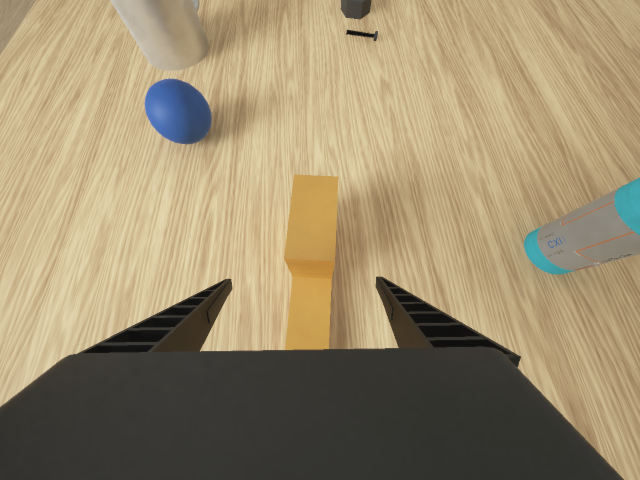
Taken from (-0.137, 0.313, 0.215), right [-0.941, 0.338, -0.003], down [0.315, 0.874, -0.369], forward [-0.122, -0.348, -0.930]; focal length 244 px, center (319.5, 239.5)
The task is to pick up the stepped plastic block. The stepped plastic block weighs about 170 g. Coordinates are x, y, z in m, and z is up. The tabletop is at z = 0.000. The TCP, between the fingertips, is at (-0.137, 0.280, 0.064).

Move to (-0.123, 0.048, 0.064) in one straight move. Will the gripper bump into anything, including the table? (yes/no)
yes

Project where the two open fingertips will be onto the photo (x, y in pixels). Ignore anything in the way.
(164, 60) and (259, 58)
